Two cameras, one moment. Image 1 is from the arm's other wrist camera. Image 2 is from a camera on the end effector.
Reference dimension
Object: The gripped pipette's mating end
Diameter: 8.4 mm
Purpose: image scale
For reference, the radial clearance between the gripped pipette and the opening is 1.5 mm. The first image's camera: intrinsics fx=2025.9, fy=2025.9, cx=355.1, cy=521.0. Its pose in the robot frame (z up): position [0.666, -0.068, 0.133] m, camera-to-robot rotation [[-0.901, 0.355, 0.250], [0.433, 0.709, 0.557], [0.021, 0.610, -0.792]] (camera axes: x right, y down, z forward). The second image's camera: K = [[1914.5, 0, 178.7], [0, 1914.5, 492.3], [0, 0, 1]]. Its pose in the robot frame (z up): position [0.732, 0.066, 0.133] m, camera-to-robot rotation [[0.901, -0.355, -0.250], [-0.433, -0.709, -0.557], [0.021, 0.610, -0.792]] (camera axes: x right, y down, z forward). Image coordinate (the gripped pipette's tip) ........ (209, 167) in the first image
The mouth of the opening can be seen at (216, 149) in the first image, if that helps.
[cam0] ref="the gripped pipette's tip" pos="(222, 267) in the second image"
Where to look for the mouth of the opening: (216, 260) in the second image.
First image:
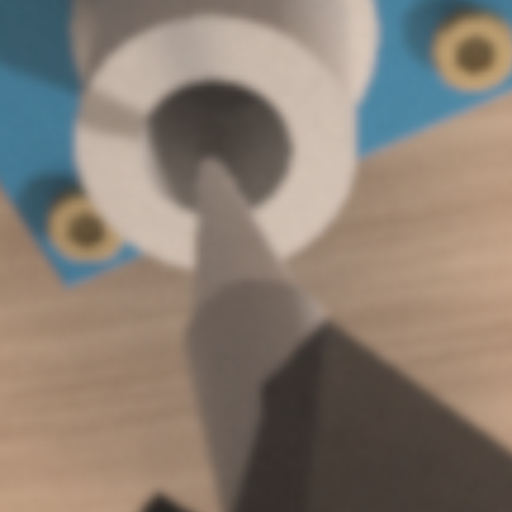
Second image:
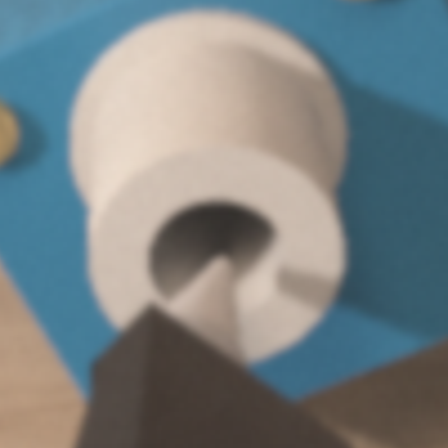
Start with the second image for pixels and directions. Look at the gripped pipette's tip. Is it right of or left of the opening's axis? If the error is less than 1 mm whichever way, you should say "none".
none

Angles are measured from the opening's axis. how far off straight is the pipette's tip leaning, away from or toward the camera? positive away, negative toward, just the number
+9°

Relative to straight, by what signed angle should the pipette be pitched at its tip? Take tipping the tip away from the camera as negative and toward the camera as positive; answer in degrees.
+9°

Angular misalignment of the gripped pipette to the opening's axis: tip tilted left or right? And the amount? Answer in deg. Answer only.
10 degrees right

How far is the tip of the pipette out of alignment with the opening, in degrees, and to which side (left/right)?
10 degrees, right
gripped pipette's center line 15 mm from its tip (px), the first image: (243, 294)
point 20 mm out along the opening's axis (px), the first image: (206, 290)
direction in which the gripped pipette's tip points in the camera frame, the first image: [-0.20, -0.70, 0.69]
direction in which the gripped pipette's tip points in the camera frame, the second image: [0.16, -0.49, 0.86]
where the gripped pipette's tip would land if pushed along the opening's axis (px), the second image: (221, 255)
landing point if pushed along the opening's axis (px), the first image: (210, 155)
